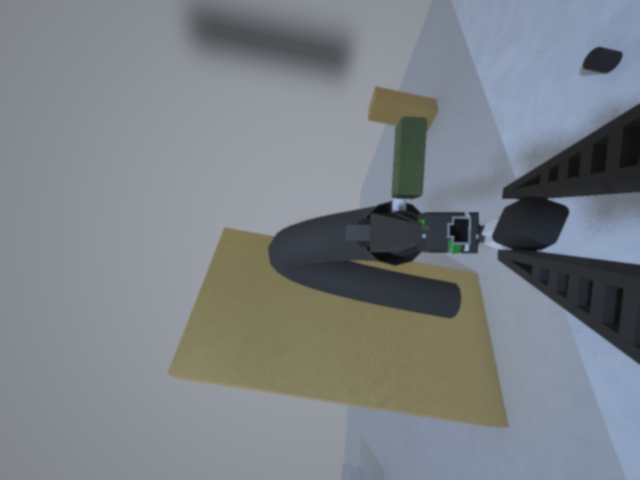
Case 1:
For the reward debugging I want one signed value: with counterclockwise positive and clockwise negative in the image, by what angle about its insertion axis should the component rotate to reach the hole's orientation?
23°
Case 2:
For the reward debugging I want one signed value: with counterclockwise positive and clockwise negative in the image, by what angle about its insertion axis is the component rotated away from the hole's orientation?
-23°
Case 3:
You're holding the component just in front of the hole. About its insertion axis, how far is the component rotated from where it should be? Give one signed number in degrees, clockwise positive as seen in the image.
+23°
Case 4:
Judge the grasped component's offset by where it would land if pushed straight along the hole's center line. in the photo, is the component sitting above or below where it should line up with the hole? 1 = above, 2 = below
2
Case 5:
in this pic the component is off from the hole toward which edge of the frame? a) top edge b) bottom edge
b
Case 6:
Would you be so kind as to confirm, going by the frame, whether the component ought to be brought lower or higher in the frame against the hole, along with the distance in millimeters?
Higher, 1.6 mm
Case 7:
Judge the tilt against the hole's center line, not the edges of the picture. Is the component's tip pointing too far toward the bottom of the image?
Yes
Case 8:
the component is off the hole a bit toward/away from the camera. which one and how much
away, 3.3 mm
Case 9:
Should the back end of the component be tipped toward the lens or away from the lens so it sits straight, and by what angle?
Away from the lens, 5°
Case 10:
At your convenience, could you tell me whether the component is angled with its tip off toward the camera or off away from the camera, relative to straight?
Away
